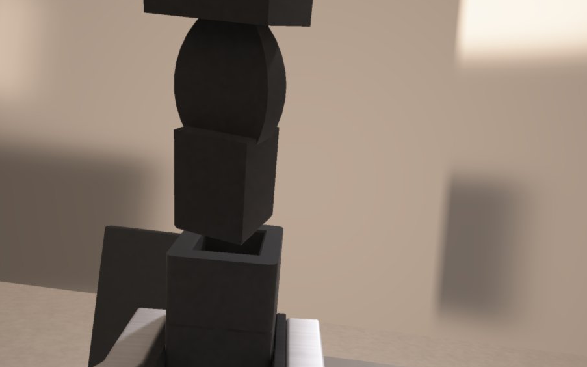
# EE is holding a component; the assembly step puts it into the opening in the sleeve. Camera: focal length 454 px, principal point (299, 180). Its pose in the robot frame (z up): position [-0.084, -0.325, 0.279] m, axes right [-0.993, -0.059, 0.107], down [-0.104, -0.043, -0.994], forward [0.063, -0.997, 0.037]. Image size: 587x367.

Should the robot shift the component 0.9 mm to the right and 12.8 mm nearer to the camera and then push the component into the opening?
No. That move goes the wrong way. Swing the component's tail end 6° further from the camera, pivoting on its tip. Twist it 18° anticlockwise, as seen from its tail end. Move the component 0.9 mm to the right and 12.8 mm further from the camera. Then push it straight in.
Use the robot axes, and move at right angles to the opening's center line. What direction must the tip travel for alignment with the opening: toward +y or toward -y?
-y
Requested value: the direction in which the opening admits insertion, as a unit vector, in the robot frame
[0.00, -0.28, -0.96]
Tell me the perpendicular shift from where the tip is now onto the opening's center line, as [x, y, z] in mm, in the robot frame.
[1.9, -12.1, 3.5]
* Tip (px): (225, 222)
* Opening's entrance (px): (230, 239)
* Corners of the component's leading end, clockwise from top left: (176, 228), (212, 204), (270, 217), (240, 245)
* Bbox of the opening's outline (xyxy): [191, 226, 264, 254]
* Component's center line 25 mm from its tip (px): (232, 38)
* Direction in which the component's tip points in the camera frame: [-0.09, 0.94, 0.34]
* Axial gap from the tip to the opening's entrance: 7.6 mm
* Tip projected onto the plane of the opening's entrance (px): (223, 272)
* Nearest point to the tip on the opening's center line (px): (232, 197)
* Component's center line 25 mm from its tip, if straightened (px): (234, 38)
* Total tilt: 6°
